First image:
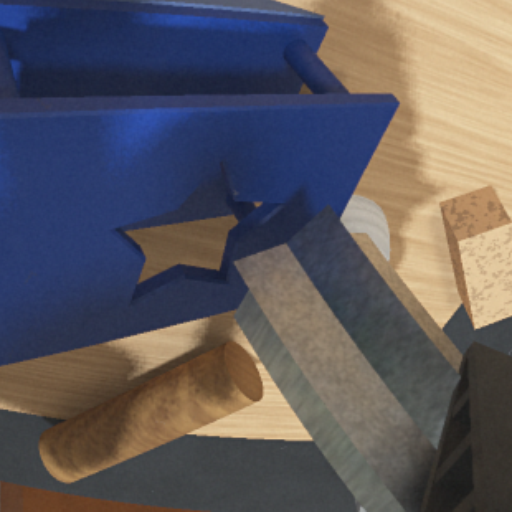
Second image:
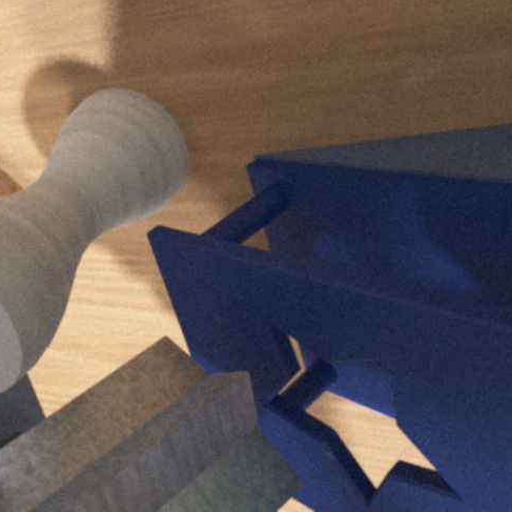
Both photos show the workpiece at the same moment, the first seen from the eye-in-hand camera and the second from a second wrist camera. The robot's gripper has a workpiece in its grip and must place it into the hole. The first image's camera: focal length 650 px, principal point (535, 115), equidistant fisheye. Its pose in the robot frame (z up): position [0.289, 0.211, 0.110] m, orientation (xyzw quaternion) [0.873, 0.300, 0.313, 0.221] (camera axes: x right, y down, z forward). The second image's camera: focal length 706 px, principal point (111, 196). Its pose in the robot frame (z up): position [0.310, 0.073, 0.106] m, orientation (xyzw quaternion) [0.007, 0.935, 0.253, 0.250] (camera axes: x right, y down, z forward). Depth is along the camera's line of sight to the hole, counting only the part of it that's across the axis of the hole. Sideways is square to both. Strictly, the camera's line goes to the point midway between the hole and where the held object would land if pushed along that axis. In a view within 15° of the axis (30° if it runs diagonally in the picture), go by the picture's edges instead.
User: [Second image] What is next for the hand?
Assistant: Swing the workpiece's back end 2° down in the image and 3° away from the camera, pivoting on its tip. Shift the workpiece 10.2 mm down in the image and 9.5 mm toward the camera. Then guide it straight in.
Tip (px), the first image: (295, 263)
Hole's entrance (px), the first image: (197, 240)
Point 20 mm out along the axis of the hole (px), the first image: (261, 342)
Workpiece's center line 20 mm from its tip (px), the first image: (365, 364)
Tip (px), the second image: (223, 418)
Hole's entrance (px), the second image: (341, 417)
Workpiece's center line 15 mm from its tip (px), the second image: (144, 483)
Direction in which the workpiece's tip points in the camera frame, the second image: [0.77, -0.42, 0.48]
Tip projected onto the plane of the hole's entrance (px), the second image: (263, 383)
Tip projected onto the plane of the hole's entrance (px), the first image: (269, 226)
